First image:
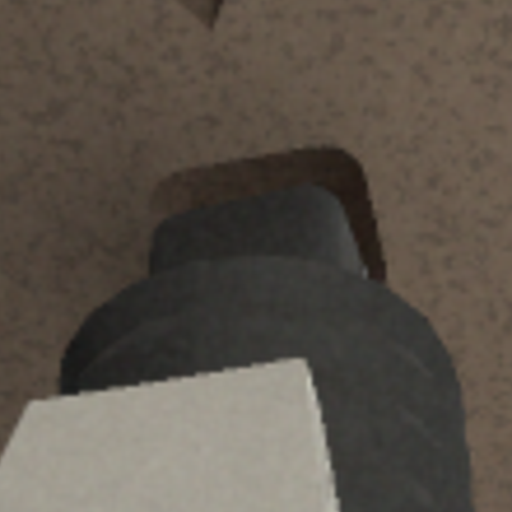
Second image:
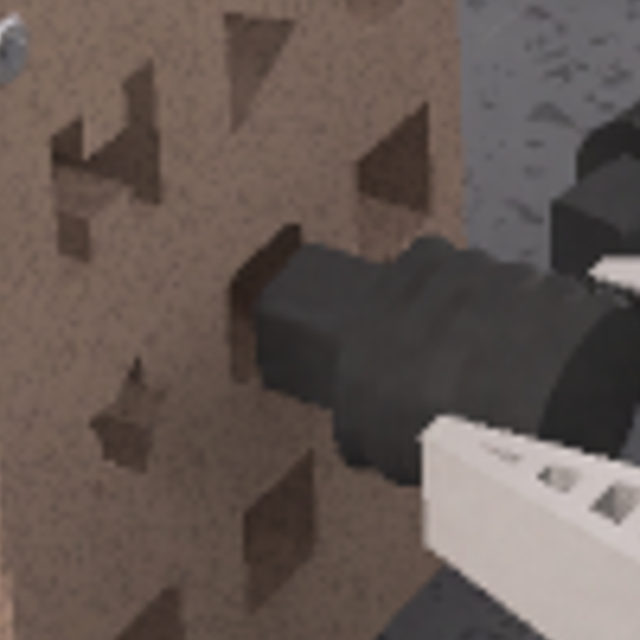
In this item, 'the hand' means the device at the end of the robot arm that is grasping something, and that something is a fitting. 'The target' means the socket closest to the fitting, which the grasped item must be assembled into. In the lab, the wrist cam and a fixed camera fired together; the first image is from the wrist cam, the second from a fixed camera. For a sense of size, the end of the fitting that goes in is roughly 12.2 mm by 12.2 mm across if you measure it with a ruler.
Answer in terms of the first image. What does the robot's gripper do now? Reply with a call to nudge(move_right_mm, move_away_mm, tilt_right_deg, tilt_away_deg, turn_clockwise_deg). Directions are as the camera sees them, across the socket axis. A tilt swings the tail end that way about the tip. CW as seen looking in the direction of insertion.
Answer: nudge(0.4, -0.1, 2, -1, 5)
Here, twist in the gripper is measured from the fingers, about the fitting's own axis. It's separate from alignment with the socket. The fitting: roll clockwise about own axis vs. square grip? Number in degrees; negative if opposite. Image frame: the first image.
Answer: -5.2
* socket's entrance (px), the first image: [270, 241]
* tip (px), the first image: [265, 265]
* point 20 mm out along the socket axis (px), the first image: [279, 469]
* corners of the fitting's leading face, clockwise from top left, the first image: [148, 219], [327, 177], [376, 307], [207, 344]
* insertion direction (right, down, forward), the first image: [-0.01, -0.44, 0.90]
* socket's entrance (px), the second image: [267, 303]
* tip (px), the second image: [286, 313]
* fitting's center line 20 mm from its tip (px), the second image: [459, 373]
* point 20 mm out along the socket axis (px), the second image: [436, 359]
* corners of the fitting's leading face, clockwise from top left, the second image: [313, 235], [320, 325], [260, 391], [251, 301]
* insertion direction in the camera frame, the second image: [-0.83, -0.22, 0.51]
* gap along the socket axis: 2.3 mm
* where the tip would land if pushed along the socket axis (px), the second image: [267, 307]
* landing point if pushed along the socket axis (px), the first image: [264, 242]
